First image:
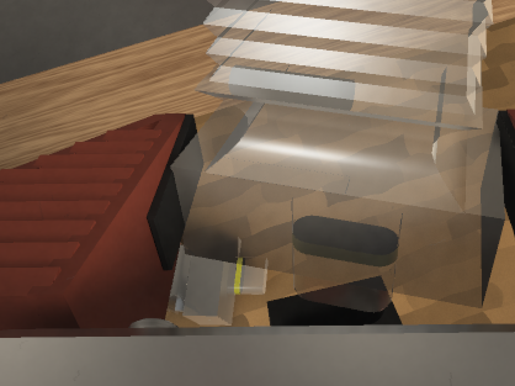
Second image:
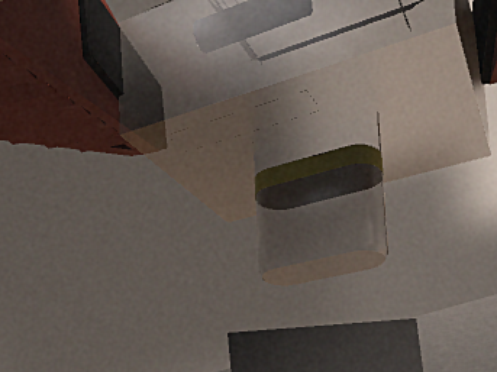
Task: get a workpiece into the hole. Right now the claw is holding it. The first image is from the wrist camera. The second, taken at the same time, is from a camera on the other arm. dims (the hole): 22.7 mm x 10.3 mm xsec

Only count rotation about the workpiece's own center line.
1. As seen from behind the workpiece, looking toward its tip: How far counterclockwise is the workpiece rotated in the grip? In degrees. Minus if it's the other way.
-12.0

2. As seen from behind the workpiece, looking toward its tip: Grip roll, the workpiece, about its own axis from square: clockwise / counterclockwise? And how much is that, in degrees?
Clockwise, 12.0°

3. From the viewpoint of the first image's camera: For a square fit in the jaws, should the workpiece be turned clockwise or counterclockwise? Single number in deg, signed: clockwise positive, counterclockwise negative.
-12.0

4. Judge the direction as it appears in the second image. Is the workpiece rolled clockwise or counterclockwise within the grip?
Counterclockwise
